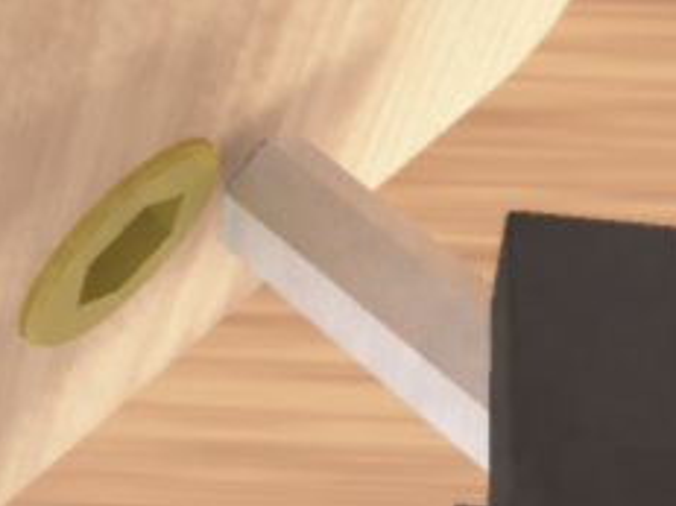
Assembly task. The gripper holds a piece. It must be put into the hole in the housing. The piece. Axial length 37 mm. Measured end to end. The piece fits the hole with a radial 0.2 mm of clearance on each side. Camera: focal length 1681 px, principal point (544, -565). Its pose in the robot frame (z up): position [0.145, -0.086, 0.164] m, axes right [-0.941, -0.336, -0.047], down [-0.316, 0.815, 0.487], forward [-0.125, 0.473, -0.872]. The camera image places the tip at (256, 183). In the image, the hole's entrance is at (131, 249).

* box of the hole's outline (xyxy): [77, 194, 183, 306]
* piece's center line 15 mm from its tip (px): (433, 328)
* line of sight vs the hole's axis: 72°
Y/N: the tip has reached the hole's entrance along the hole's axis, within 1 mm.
yes
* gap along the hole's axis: 0.9 mm
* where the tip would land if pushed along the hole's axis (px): (246, 173)
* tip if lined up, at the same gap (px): (141, 261)
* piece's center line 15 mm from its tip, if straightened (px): (427, 362)
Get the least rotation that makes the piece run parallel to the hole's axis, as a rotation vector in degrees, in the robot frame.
[-8, -2, -11]
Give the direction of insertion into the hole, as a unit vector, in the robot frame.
[0.81, 0.03, -0.59]
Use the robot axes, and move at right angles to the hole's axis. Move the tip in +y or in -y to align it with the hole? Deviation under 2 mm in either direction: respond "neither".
neither
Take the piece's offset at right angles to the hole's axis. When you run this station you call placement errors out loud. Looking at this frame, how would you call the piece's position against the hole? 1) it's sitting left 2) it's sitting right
2
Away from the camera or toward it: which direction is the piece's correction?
Toward the camera.
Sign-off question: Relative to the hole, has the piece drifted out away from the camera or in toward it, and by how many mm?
Out away from the camera, 6.4 mm
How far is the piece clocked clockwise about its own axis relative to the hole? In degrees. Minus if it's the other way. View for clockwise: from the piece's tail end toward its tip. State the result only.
2
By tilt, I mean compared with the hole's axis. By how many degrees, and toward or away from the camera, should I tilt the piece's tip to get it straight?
12 degrees, toward the camera.
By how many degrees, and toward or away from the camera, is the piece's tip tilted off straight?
12 degrees, away from the camera.
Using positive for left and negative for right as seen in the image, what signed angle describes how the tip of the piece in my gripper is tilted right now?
5°
